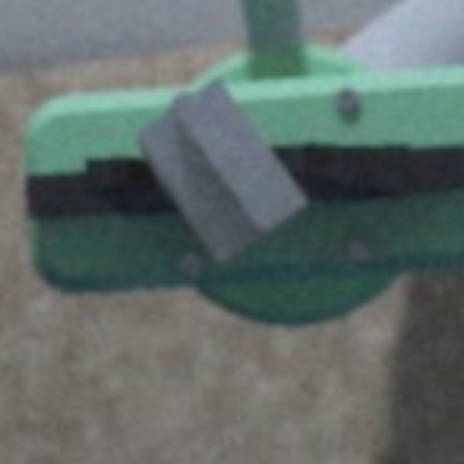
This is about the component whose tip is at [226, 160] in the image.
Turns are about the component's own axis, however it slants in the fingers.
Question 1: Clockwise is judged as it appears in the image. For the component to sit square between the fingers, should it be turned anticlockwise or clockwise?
clockwise
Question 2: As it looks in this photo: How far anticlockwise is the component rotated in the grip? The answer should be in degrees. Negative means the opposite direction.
31.7
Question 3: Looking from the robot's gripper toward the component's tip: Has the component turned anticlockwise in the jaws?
no
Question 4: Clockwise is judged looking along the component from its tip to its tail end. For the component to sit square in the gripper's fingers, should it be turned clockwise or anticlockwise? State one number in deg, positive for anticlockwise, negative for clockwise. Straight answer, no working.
-31.7
